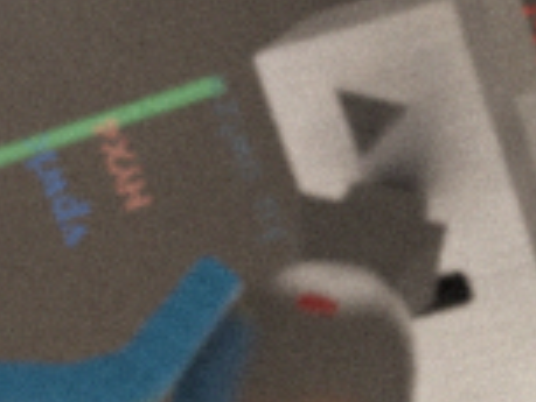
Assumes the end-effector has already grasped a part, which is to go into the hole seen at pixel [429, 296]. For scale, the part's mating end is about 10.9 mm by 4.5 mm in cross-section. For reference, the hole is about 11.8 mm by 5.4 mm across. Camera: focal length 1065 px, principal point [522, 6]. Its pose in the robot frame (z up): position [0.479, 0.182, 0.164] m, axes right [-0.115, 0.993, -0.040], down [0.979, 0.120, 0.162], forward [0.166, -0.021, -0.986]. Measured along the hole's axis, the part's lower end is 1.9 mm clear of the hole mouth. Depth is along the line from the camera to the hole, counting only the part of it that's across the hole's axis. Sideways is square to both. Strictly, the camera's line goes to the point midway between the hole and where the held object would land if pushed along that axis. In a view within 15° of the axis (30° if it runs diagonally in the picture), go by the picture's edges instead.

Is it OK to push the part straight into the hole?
Not yet. Twist the part 29° counterclockwise, as seen from its rear end. Move the part 9 mm right and 11 mm to the far side. Then guide it straight in.
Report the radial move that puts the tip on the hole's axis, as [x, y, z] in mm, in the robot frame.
[12.8, 6.5, 0.0]
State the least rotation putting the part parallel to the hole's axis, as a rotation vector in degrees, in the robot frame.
[0, 0, 0]
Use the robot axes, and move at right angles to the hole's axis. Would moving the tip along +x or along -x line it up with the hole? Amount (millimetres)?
13 mm +x
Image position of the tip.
[387, 203]
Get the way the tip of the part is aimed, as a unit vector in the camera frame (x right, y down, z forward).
[0.04, -0.16, 0.99]
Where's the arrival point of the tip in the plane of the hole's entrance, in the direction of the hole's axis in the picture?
[389, 198]
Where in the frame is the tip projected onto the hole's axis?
[427, 303]
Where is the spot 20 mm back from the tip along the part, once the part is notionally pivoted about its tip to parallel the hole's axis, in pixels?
[357, 266]
